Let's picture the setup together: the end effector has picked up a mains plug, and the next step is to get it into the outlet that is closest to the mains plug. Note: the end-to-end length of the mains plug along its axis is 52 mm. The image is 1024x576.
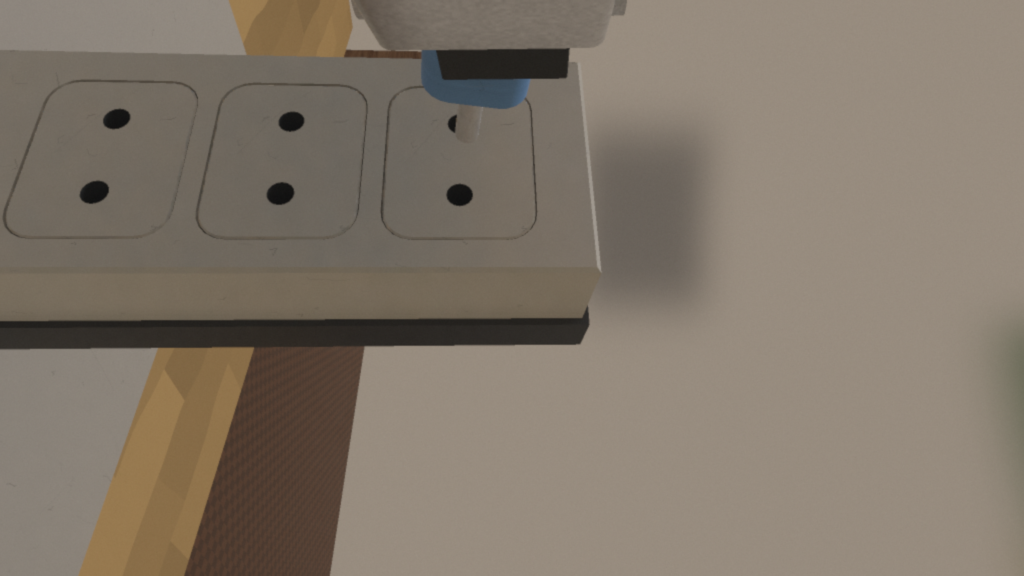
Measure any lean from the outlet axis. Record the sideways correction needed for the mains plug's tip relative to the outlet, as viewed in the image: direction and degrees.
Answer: Right, 6°

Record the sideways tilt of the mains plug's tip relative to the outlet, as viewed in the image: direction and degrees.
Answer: Left, 6°

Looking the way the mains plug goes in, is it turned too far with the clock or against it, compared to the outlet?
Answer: With it

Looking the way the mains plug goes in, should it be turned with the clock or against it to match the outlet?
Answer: Against it

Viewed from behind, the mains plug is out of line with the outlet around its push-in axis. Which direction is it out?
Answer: Clockwise

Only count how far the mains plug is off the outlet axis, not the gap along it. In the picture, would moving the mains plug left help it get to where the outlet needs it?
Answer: Yes

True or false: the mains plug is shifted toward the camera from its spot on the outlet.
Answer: False

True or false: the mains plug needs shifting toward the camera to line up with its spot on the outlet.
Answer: True

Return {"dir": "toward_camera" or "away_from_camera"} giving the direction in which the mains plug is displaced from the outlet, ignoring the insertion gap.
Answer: {"dir": "away_from_camera"}
